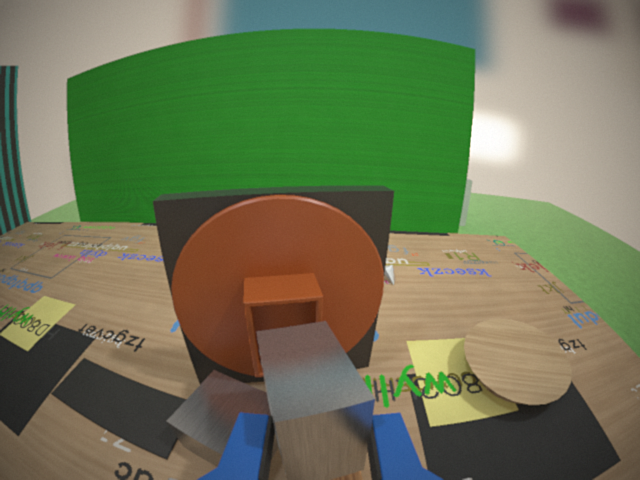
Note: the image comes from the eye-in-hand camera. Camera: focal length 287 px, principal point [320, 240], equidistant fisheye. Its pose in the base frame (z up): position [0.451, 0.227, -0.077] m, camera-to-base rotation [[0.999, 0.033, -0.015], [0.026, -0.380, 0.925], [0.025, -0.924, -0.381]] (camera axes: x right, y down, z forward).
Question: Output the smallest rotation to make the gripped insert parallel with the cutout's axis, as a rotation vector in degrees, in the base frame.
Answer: [8, 2, -4]

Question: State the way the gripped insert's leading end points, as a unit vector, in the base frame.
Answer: [-0.30, 0.94, -0.14]

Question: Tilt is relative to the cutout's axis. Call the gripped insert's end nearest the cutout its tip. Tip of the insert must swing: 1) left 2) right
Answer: 2

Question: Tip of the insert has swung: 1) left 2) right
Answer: 1

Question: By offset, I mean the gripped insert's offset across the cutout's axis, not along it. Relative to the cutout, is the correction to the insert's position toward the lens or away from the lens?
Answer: Toward the lens

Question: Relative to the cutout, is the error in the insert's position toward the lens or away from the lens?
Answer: Away from the lens

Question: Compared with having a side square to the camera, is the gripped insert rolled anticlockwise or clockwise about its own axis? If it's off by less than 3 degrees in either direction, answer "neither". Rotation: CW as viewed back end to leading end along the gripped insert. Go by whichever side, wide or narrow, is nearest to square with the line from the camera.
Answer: Clockwise

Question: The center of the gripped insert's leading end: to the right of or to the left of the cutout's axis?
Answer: Right

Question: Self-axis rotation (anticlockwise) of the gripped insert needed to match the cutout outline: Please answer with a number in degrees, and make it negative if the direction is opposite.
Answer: -1

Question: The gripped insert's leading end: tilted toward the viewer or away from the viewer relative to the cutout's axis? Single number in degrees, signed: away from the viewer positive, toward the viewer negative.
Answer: +7

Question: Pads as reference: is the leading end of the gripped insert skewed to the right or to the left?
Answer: Left

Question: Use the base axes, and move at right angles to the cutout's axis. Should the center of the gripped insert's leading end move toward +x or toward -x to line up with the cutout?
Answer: -x
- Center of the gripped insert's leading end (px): [295, 366]
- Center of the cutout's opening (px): [286, 341]
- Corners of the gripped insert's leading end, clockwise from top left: [256, 331], [325, 320], [326, 393], [268, 404]
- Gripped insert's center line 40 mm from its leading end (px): [323, 441]
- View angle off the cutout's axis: 43 degrees
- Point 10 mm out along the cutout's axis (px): [288, 357]
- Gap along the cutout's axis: 14 mm
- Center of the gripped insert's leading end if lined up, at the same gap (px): [290, 364]
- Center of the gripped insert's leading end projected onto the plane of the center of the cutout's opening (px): [290, 343]
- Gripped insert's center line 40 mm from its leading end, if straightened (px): [314, 451]
